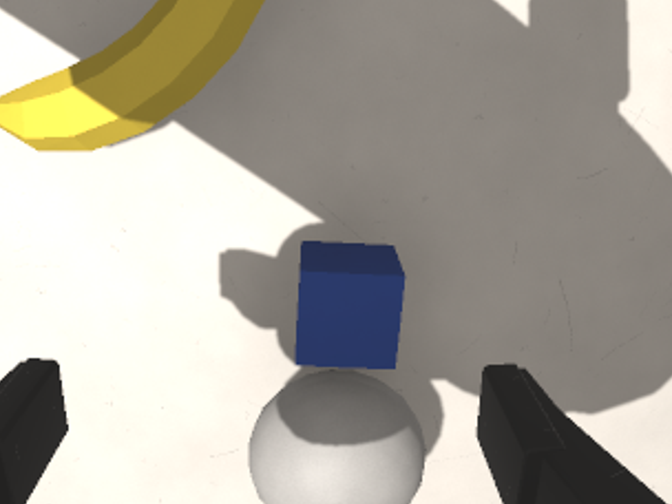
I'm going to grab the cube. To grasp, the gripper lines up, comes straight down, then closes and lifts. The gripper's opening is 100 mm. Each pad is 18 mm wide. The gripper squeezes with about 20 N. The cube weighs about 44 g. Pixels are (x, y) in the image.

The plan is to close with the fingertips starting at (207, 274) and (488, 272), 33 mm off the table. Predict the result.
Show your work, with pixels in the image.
Way in: clear.
The fingers overlap it by 4 mm from their tips.
Width at the pads: 36 mm
Once gripped, the pads press on it head-on.
Weight: about 44 g
Center of mass: (346, 302), 14 mm horizontally from the middle of where it's gripped
The pads can hold that.
Answer: It's held firmly, and lifts cleanly.
